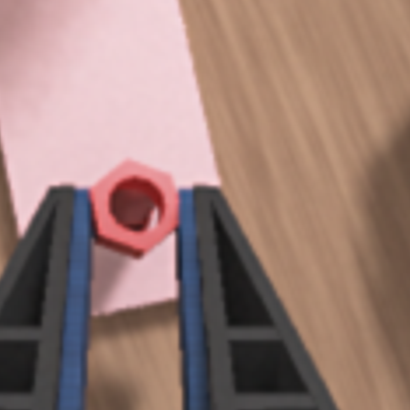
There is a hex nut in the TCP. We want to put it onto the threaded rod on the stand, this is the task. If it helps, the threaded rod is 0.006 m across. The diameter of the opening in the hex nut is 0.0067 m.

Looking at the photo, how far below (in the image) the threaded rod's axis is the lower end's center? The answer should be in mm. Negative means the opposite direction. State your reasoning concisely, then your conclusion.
Lower end at (129, 215), threaded rod at (130, 200)
Gap along the axis ≈ 2.3 mm
Pushed straight on, it lands at (129, 218)
Its miss has a component of 17.3 px toward the bottom of the picture
Scale that way ≈ 8.25 px/mm
Offset = 17.3 / 8.25 = 2.1 mm
Answer: 2.1
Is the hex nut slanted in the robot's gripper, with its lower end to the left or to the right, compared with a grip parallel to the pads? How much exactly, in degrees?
left, 9°
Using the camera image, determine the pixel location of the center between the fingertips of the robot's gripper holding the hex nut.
(134, 221)
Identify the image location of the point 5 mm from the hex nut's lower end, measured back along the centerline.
(136, 204)
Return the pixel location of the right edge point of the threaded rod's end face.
(154, 200)
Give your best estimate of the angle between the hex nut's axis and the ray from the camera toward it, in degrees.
18°
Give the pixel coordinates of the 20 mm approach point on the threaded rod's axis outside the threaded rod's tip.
(129, 175)
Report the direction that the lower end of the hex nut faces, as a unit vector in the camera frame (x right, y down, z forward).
[-0.16, 0.22, 0.96]
